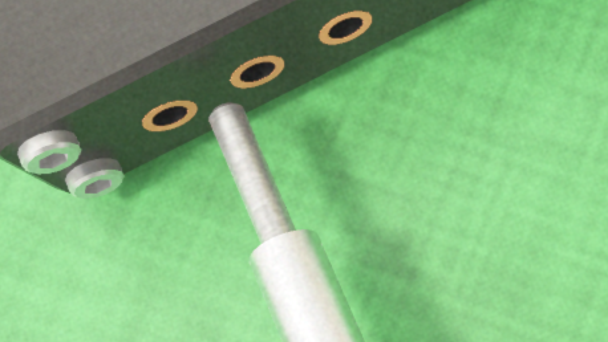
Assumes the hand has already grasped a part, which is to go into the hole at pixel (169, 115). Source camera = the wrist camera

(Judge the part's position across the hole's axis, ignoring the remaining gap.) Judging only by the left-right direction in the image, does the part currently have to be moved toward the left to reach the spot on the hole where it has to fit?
Yes
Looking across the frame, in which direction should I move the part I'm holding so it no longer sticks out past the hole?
To the left.
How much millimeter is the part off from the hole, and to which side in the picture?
5.8 mm to the right
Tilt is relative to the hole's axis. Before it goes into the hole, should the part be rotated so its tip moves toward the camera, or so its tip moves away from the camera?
It should be rotated so its tip moves toward the camera.
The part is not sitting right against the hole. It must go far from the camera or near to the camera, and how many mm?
Far from the camera, by 3.5 mm.
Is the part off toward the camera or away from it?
toward
